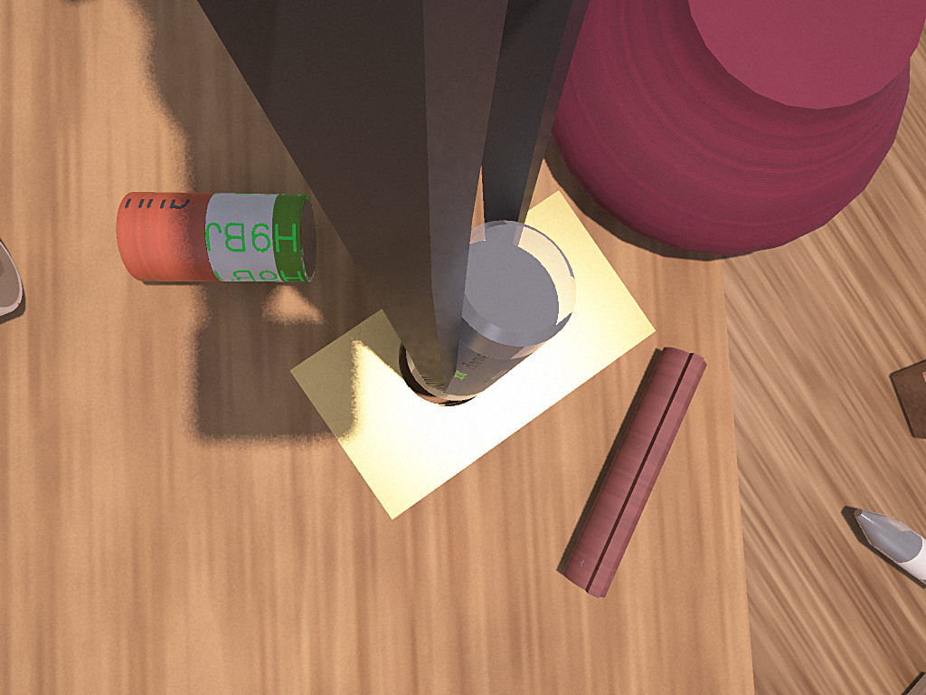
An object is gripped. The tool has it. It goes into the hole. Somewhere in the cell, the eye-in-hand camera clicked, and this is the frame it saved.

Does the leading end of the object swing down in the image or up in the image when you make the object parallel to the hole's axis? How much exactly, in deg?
up, 14°
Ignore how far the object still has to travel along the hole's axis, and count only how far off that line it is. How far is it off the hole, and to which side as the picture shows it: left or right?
1 mm to the right
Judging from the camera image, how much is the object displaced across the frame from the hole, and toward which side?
1 mm toward the right
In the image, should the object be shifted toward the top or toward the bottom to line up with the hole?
Toward the bottom
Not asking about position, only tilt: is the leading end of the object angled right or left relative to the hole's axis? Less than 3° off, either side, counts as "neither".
left
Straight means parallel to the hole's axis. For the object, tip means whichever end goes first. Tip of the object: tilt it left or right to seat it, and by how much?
Right by 10°
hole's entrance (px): [447, 358]
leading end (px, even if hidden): [452, 355]
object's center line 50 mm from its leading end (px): [511, 284]
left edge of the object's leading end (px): [412, 353]
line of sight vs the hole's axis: 4°
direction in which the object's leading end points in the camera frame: [-0.25, 0.29, 0.92]
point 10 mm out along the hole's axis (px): [449, 356]
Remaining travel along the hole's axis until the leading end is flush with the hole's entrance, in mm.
Can't tell exactly when looking along the axis: probably 0 to 7 mm. A side view would settle it.
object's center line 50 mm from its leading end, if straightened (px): [469, 343]
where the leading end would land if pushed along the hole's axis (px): [451, 355]
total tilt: 17°
